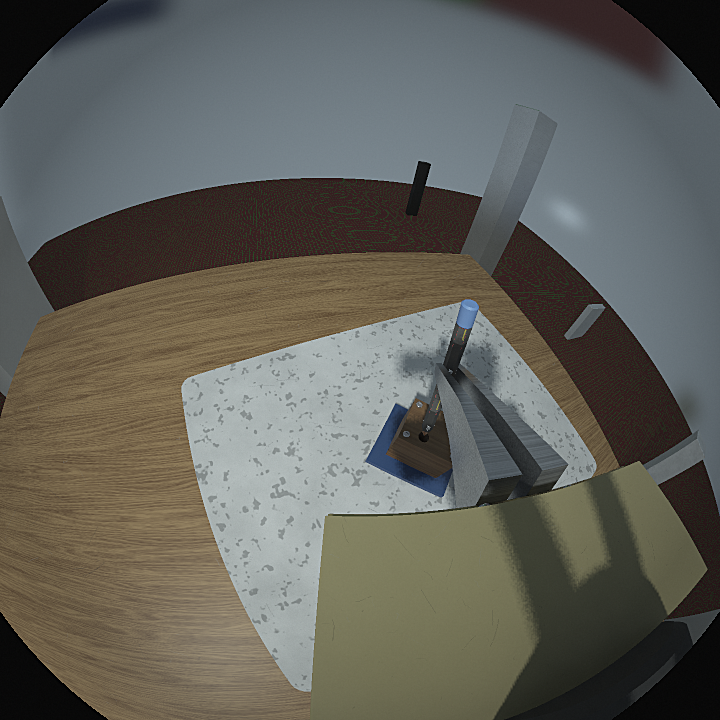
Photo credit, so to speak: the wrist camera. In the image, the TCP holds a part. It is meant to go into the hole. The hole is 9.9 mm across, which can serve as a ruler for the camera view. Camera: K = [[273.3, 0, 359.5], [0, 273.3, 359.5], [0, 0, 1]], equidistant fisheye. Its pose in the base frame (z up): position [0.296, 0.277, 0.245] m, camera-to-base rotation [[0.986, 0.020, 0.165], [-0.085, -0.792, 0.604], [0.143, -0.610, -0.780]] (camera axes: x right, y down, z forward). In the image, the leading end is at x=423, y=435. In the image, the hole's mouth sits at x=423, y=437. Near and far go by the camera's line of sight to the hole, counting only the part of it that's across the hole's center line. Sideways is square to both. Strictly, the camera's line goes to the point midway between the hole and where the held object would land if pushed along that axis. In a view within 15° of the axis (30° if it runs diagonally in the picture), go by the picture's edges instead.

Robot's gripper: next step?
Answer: Swing the part's tail end 10 deg to the right, pivoting on its leading end. Move the part 0.8 mm to the right and 0.8 mm nearer to the camera. Then guide it straight in.
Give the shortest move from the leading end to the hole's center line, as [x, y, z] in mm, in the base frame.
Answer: [0.0, -1.1, 0.0]
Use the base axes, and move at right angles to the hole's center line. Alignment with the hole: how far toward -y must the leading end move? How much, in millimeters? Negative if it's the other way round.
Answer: 1.1
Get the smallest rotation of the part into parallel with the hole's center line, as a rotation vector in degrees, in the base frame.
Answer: [6, 8, 0]
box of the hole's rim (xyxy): [418, 431, 429, 442]
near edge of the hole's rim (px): x=420, y=440
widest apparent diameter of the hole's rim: 11 px
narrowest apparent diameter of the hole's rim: 10 px
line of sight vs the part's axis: 30 deg
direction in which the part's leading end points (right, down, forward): [0.00, 0.69, 0.73]
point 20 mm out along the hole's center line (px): x=432, y=427
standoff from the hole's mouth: 0.2 mm
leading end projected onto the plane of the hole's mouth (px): x=423, y=435
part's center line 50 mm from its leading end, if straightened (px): x=447, y=408
